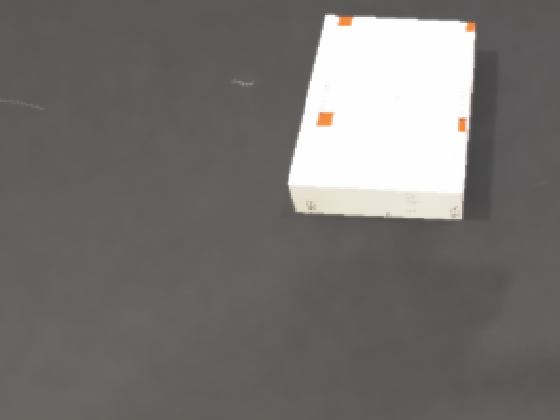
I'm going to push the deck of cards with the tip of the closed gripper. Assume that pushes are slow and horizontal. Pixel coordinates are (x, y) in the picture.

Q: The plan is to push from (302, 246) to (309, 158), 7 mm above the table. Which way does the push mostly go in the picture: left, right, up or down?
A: up

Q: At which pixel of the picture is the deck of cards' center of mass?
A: (390, 112)

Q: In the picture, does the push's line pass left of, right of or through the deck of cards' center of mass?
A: Left of it

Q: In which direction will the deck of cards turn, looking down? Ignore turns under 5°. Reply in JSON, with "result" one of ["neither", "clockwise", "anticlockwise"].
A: {"result": "clockwise"}
